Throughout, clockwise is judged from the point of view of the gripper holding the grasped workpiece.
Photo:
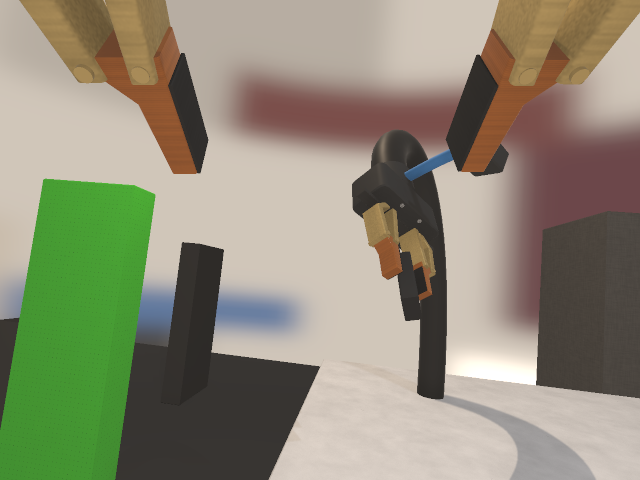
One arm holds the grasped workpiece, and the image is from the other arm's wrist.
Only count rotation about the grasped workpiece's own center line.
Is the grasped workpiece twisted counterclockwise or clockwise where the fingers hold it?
Counterclockwise
